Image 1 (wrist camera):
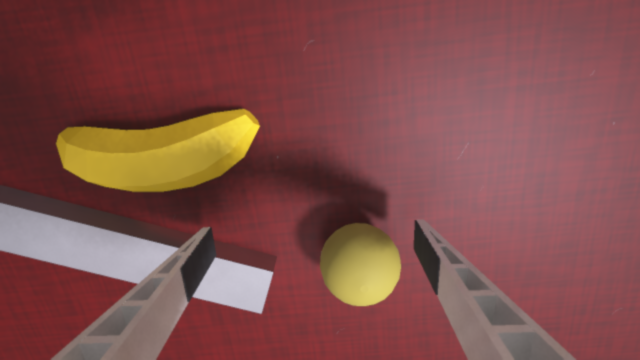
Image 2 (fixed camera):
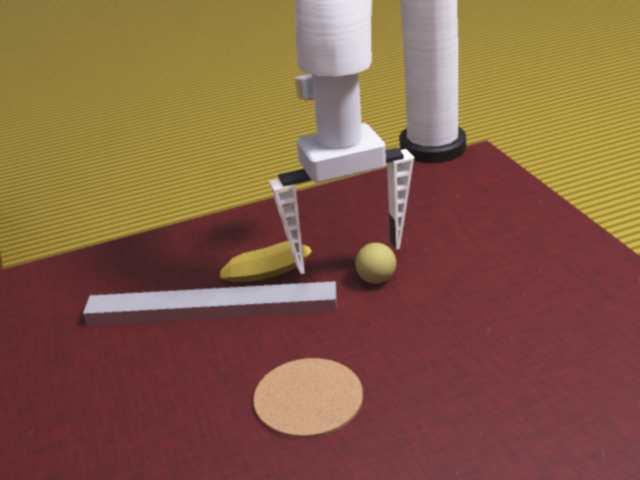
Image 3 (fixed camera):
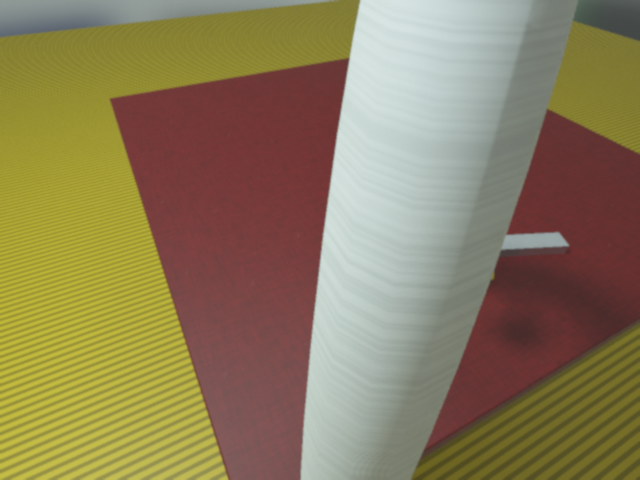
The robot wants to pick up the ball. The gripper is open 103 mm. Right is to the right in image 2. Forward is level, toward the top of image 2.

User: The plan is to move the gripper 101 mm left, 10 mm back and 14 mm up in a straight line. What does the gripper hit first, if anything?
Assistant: The ball
